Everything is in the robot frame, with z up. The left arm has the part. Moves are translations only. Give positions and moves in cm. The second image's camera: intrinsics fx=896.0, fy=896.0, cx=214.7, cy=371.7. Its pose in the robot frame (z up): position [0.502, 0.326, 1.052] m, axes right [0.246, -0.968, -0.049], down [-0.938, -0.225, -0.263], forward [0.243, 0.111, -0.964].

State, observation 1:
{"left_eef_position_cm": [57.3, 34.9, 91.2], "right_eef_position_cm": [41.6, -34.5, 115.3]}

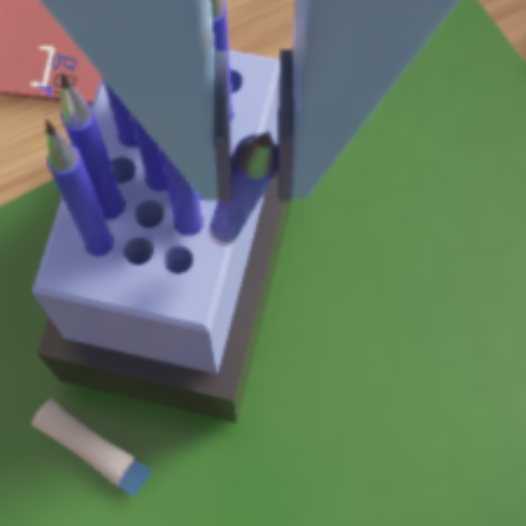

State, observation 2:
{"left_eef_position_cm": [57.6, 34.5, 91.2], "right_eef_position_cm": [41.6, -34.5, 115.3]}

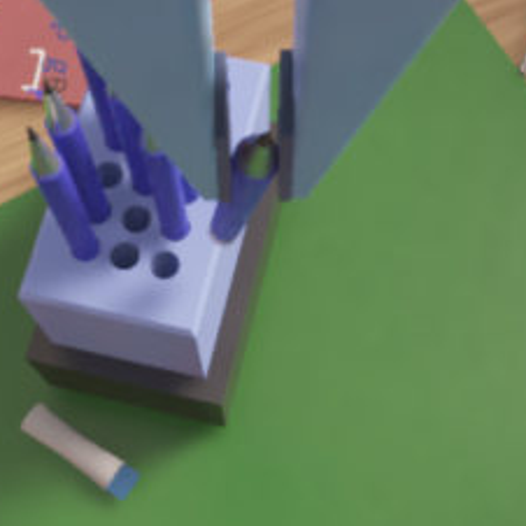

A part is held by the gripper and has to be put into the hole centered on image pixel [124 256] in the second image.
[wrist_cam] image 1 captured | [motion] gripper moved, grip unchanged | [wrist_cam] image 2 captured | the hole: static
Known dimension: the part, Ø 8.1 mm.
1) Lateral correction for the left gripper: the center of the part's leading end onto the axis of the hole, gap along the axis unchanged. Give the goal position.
[56.9, 37.3, 91.2]
